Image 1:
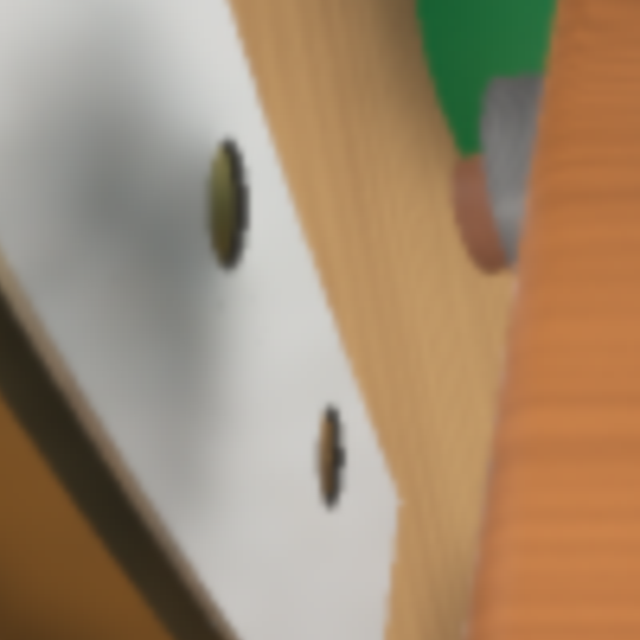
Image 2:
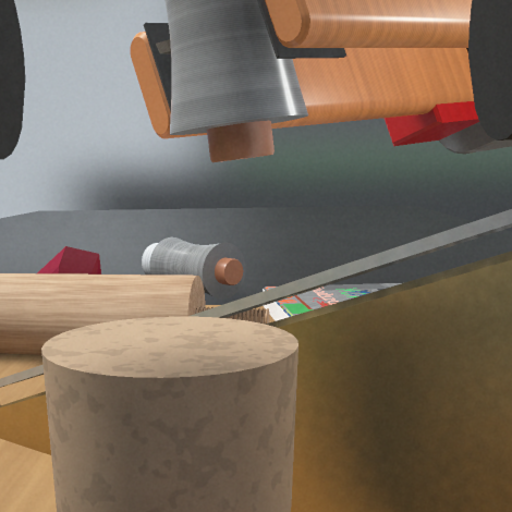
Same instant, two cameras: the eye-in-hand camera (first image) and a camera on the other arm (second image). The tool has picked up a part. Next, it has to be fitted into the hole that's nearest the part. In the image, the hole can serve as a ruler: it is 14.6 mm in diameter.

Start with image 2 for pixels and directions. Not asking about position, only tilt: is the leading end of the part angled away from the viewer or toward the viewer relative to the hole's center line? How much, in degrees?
11° away
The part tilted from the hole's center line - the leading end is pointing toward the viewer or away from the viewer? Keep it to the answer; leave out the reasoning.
away
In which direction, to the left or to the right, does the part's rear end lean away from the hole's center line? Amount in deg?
11° right
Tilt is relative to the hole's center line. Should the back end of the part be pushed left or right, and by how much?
Left, 11°
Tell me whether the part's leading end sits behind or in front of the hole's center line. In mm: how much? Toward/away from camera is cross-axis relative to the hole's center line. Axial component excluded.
1.3 mm behind
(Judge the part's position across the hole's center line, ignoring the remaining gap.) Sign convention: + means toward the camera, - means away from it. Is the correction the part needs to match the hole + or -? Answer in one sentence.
The correction is +.
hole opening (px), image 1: (229, 205)
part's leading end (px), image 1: (473, 217)
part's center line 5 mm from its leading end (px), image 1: (517, 206)
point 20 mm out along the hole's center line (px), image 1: (408, 204)
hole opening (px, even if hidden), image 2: (291, 284)
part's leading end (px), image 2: (242, 158)
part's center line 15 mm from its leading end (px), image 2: (233, 82)
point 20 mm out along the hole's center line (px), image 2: (259, 187)
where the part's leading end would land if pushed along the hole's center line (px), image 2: (284, 287)
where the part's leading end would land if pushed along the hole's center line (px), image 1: (232, 218)
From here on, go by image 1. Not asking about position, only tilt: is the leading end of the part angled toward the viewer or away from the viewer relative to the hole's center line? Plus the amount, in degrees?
10° away
